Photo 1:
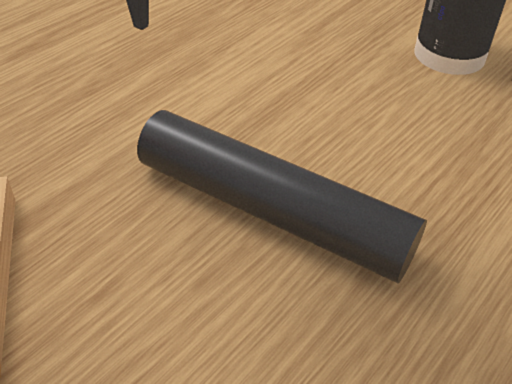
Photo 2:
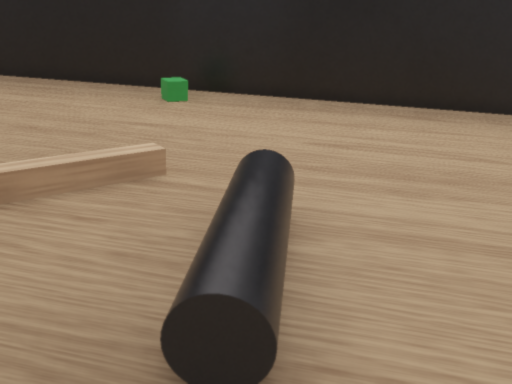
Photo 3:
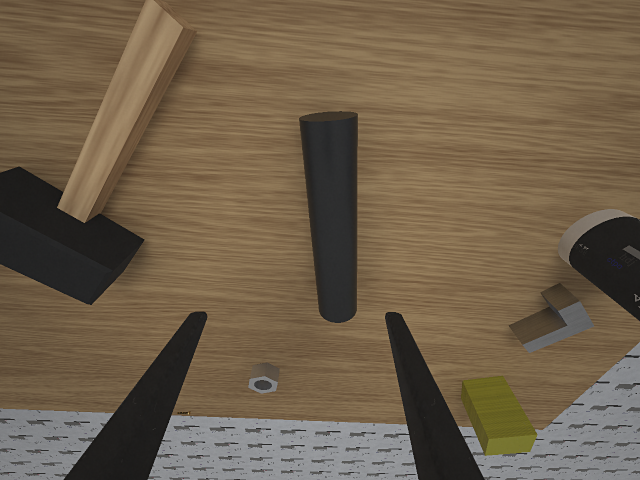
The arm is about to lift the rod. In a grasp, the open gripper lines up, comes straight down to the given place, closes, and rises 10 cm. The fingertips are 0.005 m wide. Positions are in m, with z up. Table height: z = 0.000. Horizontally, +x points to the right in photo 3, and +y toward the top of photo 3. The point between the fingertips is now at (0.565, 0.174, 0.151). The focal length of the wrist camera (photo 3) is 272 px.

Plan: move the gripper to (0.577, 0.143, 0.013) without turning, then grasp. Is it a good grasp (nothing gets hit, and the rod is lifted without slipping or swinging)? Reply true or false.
true

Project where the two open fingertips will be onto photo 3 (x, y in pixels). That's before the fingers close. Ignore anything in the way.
(281, 220) and (362, 220)

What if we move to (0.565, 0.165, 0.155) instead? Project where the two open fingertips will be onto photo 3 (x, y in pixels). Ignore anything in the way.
(208, 336) and (384, 337)

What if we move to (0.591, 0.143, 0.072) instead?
(290, 258) and (392, 259)

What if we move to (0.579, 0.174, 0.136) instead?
(247, 289) and (407, 289)

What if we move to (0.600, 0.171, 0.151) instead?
(292, 319) and (468, 320)
